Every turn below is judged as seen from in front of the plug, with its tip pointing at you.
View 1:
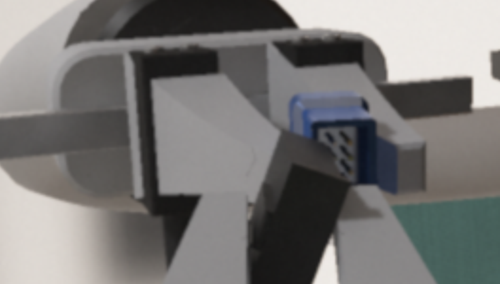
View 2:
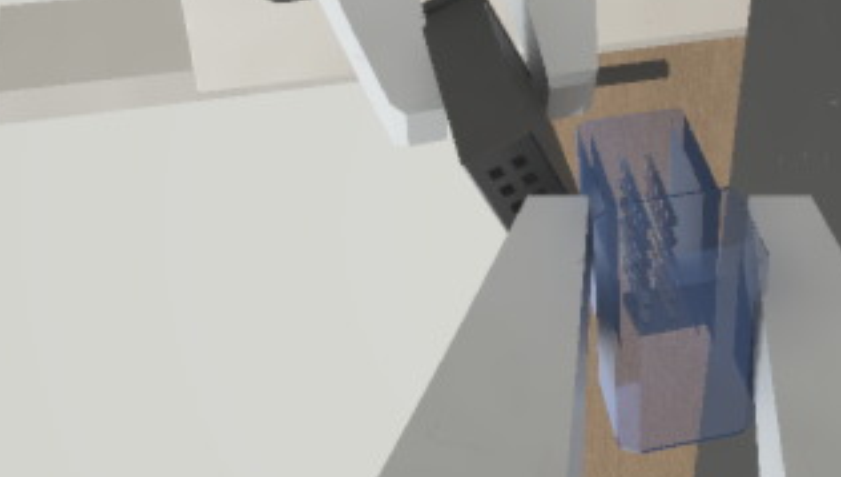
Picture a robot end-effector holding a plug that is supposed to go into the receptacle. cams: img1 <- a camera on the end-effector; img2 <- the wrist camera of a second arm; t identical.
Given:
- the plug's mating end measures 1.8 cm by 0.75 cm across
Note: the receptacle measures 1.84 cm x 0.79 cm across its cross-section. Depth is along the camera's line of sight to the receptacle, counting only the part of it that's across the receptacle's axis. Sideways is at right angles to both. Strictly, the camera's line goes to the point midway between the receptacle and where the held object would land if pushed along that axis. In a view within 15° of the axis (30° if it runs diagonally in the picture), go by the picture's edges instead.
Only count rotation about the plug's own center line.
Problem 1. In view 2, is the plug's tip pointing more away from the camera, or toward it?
toward
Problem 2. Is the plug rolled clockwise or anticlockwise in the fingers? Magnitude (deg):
anticlockwise, 22 degrees
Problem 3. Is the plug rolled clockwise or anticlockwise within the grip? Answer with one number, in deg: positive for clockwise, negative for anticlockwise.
-22
